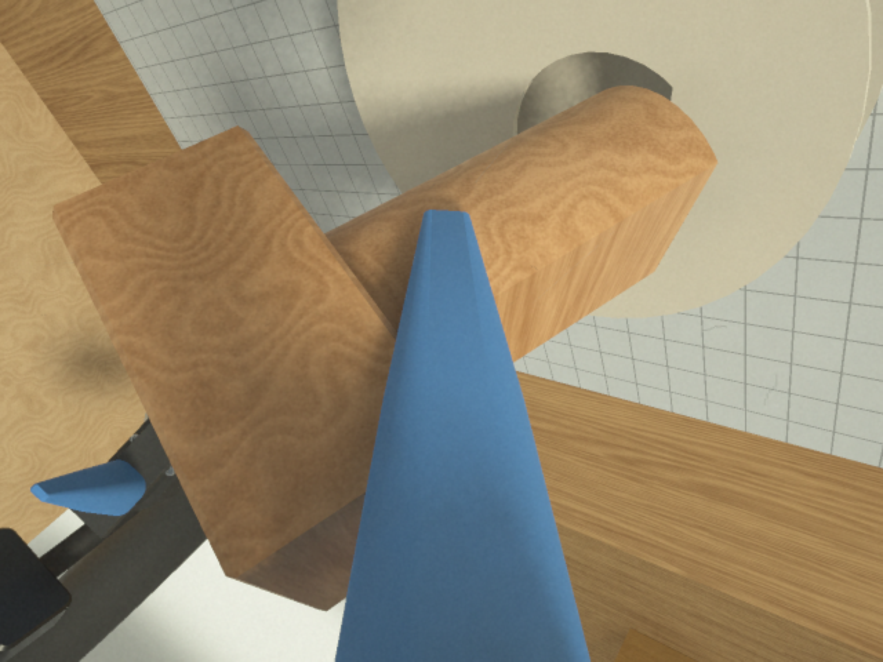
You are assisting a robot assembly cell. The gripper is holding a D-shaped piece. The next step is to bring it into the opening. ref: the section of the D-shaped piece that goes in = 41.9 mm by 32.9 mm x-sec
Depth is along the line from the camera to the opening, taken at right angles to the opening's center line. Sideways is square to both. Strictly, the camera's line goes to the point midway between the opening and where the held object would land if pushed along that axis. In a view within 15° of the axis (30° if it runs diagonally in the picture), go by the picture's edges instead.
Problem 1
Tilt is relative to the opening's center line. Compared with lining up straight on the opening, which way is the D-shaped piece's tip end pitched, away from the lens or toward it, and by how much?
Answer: Toward the lens, 14°
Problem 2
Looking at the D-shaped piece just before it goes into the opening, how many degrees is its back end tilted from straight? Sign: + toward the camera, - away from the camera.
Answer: -14°
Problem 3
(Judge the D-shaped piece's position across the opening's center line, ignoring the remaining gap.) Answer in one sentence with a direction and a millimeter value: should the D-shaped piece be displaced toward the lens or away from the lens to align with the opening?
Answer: It should be displaced 10.3 mm away from the lens.
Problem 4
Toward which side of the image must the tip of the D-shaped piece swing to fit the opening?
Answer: Left
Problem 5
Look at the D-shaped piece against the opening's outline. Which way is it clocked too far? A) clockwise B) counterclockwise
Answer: A
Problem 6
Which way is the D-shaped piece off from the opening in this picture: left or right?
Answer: right
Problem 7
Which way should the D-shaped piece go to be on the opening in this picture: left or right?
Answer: left
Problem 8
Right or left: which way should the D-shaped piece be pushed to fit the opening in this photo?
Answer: It should be pushed to the left.
